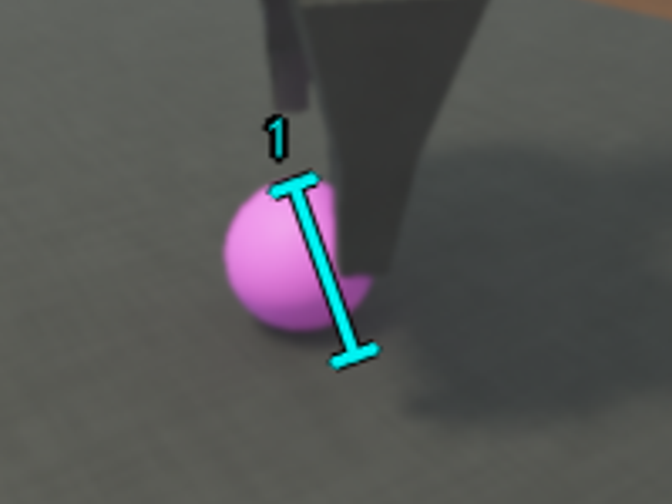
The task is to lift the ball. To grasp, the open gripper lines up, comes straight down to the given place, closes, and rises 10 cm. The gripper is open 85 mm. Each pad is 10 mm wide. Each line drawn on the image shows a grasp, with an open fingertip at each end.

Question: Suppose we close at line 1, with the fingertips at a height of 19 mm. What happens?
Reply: It's held firmly, and lifts cleanly.
